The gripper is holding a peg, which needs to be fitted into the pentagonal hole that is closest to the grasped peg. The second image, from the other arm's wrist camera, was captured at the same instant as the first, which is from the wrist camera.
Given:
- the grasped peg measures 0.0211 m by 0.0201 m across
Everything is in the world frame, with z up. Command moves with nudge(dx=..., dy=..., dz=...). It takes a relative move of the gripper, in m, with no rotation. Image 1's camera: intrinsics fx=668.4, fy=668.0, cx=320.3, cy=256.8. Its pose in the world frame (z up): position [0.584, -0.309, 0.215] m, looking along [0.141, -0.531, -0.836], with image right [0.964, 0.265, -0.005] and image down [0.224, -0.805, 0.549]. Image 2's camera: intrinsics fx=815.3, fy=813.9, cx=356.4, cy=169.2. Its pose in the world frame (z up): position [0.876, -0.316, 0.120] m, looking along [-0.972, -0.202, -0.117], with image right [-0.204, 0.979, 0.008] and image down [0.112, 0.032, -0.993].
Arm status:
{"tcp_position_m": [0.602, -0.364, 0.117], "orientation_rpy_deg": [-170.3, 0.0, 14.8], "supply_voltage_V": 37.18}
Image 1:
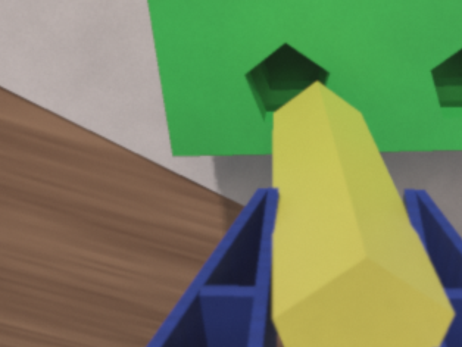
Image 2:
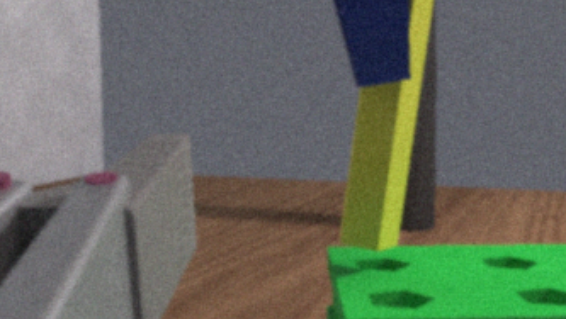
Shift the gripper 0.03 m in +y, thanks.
nudge(dx=0.000, dy=0.030, dz=0.000)
